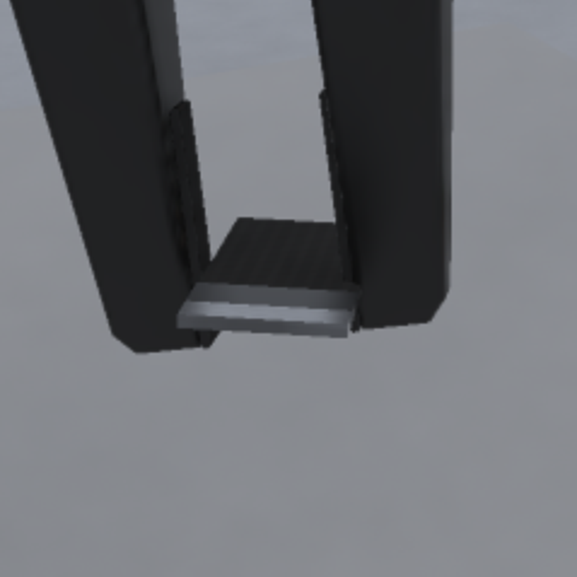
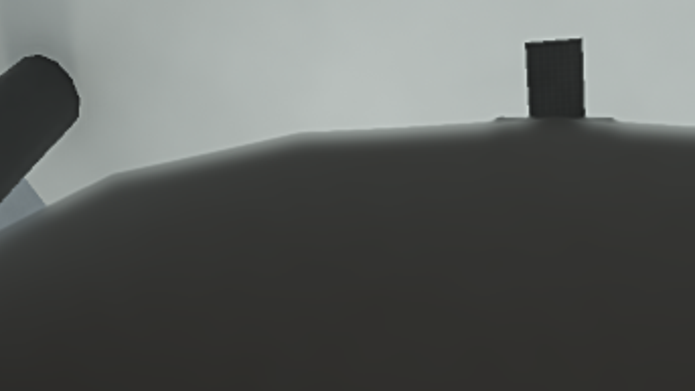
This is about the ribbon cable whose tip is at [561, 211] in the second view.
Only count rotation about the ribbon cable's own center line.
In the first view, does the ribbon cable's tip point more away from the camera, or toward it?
Toward
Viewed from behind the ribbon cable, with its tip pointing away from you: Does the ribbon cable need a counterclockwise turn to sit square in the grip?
No
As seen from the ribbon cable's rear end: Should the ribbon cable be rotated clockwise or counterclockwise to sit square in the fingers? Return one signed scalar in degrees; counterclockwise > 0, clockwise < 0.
-10
